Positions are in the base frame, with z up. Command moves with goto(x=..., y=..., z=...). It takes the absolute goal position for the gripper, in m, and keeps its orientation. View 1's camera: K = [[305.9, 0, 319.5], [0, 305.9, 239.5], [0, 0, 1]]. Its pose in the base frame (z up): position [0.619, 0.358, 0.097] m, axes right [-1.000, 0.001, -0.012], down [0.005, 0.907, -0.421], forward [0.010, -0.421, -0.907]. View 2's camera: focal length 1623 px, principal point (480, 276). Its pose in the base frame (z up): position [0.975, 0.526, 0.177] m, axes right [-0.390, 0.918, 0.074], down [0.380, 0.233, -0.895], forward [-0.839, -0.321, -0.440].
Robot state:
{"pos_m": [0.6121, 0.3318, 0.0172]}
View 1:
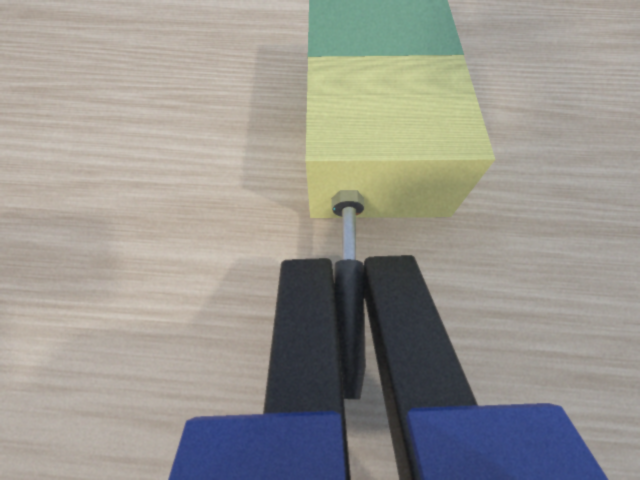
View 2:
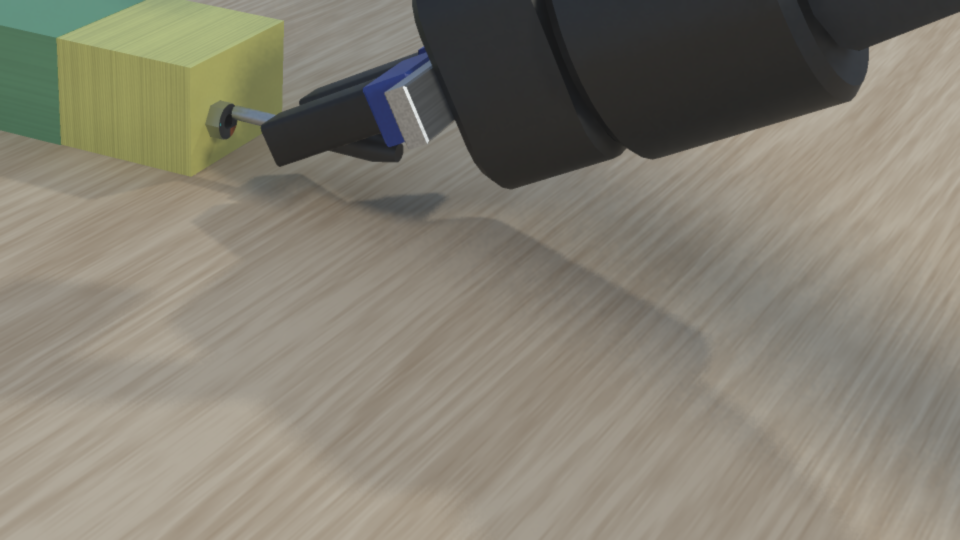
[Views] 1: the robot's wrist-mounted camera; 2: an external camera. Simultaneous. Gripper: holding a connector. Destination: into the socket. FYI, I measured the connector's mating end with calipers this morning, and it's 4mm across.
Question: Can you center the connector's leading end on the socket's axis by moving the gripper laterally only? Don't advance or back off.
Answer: goto(x=0.6121, y=0.3318, z=0.0140)
